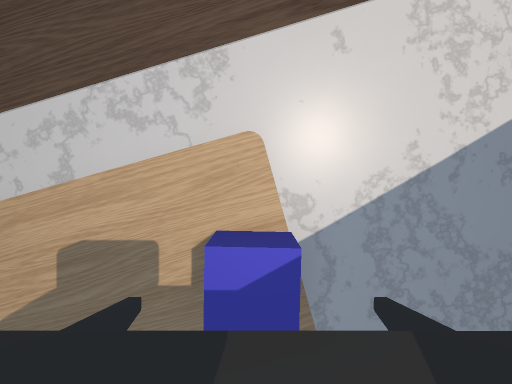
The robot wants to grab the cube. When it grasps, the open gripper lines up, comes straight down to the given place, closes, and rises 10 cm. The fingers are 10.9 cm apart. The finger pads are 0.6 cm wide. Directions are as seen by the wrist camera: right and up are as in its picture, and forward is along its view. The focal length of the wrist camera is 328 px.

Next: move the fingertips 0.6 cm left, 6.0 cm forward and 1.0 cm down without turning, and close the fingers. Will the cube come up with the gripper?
Yes.

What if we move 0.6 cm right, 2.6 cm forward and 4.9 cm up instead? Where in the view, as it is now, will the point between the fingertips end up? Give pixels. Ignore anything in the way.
(268, 197)

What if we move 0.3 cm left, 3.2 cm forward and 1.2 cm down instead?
(252, 305)

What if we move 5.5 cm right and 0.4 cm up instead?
(373, 294)

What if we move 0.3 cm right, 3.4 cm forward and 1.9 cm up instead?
(262, 250)

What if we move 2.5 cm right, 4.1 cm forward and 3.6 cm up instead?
(298, 219)

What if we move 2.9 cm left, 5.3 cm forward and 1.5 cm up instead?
(211, 250)

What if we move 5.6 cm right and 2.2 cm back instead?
(396, 321)
